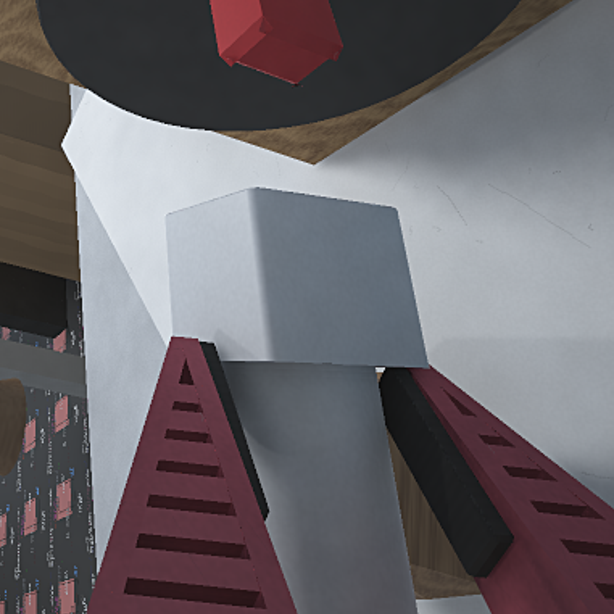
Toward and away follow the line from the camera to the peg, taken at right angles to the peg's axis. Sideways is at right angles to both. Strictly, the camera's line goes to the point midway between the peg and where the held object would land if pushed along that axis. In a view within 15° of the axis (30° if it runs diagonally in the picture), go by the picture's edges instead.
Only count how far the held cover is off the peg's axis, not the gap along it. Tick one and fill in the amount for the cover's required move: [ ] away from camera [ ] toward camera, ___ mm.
Toward camera, 5.8 mm

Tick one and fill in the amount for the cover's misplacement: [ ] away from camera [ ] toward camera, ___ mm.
Away from camera, 5.8 mm

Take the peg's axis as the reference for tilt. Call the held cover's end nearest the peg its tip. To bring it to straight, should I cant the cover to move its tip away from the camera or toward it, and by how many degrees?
Tip away from the camera, 15.7°

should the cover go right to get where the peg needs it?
yes

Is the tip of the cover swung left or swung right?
It's swung right.

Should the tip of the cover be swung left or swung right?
It should be swung left.

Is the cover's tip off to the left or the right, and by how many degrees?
The right, 4.2°
